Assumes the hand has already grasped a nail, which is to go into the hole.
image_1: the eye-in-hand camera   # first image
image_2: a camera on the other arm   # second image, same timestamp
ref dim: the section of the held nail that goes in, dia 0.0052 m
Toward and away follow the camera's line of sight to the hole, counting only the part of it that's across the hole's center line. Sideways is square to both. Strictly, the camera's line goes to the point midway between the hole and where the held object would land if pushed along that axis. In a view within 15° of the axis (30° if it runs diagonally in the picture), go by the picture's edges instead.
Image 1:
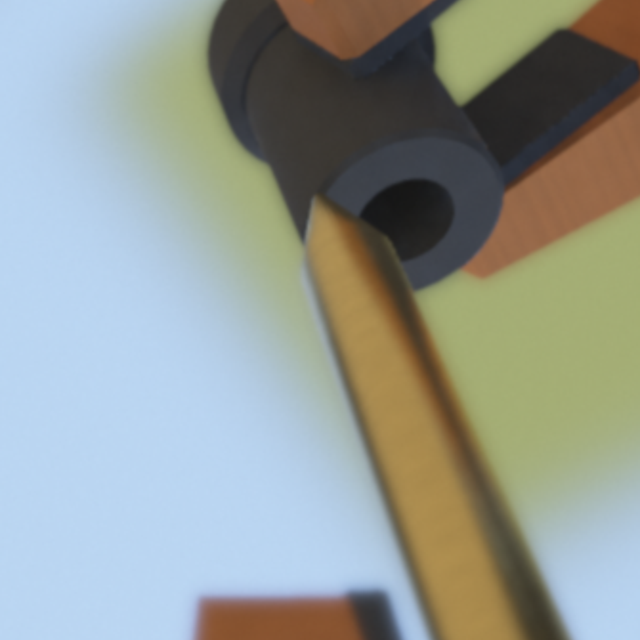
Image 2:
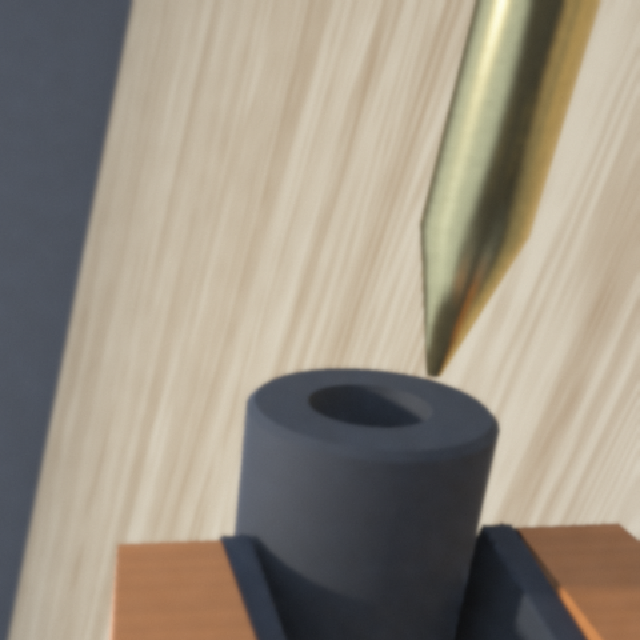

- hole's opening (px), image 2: (369, 404)
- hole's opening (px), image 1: (404, 221)
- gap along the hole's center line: 0 mm
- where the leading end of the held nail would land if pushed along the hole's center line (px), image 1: (318, 197)
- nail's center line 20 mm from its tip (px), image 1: (400, 399)

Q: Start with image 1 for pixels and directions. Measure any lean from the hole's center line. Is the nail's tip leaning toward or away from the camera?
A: It's leaning away from the camera.

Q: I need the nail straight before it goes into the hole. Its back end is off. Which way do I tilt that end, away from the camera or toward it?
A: Away from the camera.
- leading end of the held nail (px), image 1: (319, 198)
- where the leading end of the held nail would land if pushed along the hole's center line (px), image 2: (432, 378)
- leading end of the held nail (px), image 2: (433, 375)

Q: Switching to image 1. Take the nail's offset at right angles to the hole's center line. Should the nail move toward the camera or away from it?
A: away

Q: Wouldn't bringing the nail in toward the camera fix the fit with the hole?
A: No
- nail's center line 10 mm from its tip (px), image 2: (485, 186)
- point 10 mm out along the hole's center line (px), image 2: (399, 205)
